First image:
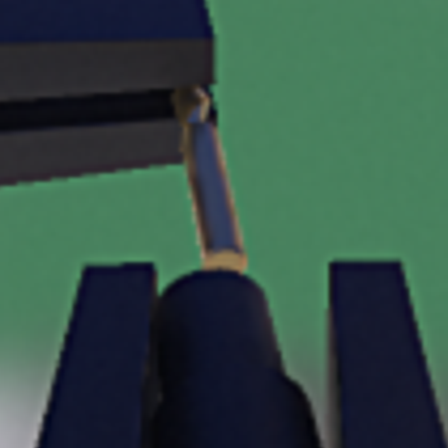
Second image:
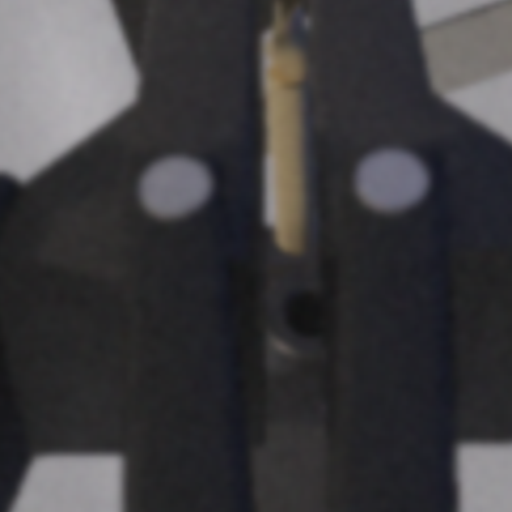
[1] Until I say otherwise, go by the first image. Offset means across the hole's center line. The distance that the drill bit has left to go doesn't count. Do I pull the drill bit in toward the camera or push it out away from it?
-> Pull it in toward the camera, 1.7 mm.

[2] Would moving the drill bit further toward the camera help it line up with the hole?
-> Yes

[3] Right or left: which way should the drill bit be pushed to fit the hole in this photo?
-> It should be pushed to the left.

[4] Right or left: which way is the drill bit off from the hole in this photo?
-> It's off to the right.
